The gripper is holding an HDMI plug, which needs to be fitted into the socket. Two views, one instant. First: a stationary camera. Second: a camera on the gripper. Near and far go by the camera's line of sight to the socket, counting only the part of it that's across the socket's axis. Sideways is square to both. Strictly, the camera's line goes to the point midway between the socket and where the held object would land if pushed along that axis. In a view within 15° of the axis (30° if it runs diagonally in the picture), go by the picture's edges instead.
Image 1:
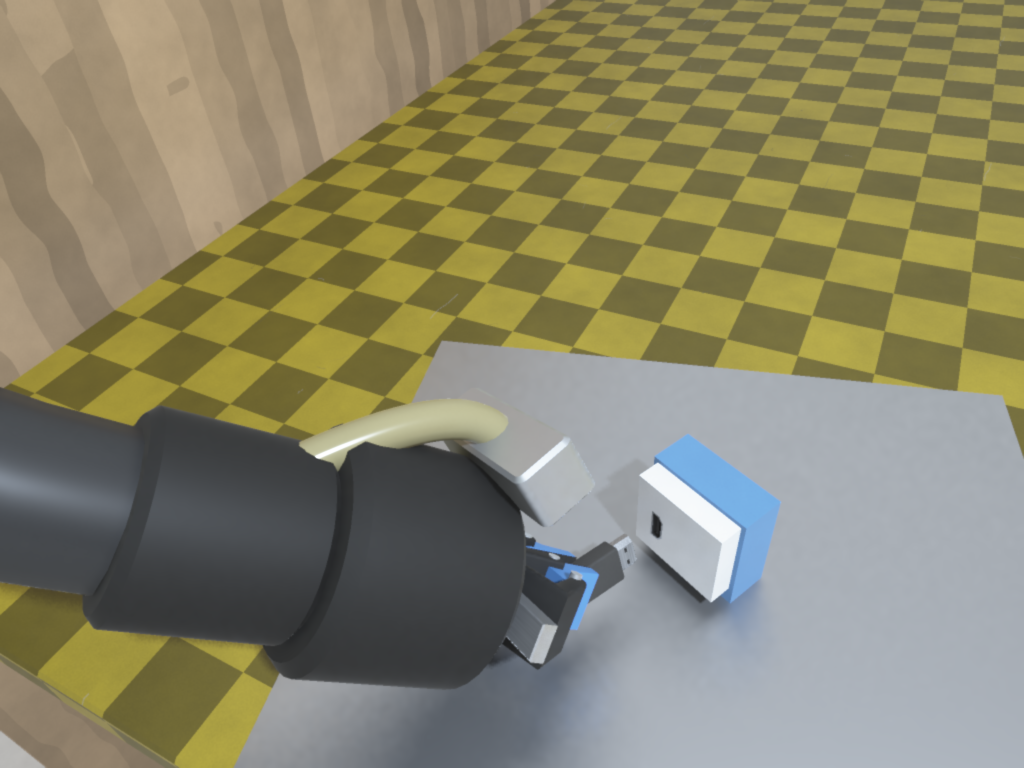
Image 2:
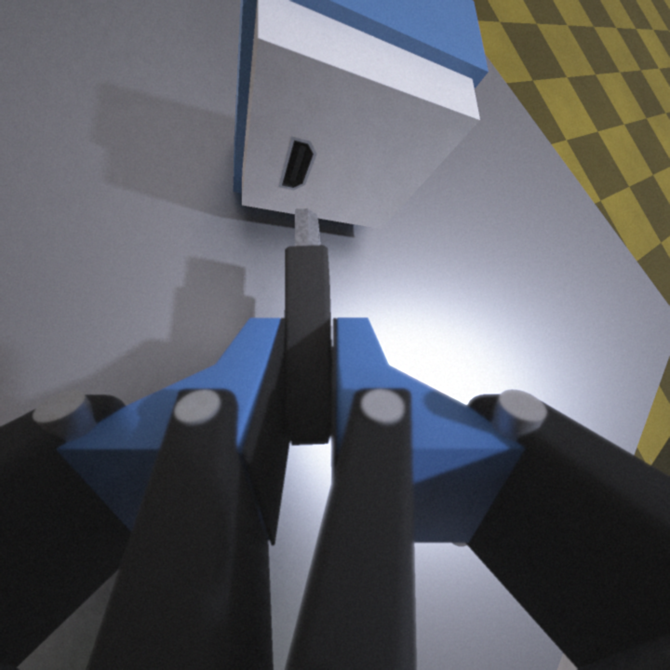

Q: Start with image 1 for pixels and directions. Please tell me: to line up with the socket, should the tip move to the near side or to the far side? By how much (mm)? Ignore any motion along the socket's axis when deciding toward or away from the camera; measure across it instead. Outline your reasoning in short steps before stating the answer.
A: Image 1: tip at (631, 548), socket at (656, 526)
Image 2: tip at (309, 228), socket at (297, 167)
Let g be the gap along the axis, d the offset away from image 1's camera, and s the offset downward in image 1
s ≈ 1.1 mm
In image 1 it looks 14.1 mm out along the axis: 0.89 g + 0.46 d = 14.1
In image 2 it looks 2.1 mm across the axis (right is positive): -0.66 d + 0.75 s = 2.1
Solving: g = 16.8 mm, d = -1.9 mm
=> Far side, 1.9 mm

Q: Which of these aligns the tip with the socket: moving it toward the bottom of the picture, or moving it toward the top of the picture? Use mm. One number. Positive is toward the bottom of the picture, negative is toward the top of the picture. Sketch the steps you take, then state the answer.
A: Tip at (631, 548), socket at (656, 526)
Gap along the axis ≈ 16.9 mm
Pushed straight in, it lands at (659, 527)
Its miss has a component of 2.6 px toward the bottom of the picture
Scale that way ≈ 2.39 px/mm
Offset = 2.6 / 2.39 = 1.1 mm
=> -1.1

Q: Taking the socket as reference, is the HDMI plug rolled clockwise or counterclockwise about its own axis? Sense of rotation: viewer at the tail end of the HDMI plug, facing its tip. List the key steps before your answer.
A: Across its tip, its midline runs from (627, 535) to (634, 561)
Matched to the socket, that would run from (632, 538) to (630, 558)
So it's rolled about 21° counterclockwise
=> Counterclockwise
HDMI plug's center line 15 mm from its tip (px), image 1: (604, 566)
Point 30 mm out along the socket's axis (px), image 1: (605, 564)
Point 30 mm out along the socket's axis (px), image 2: (301, 283)
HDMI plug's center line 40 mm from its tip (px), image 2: (312, 408)
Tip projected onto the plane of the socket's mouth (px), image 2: (306, 165)
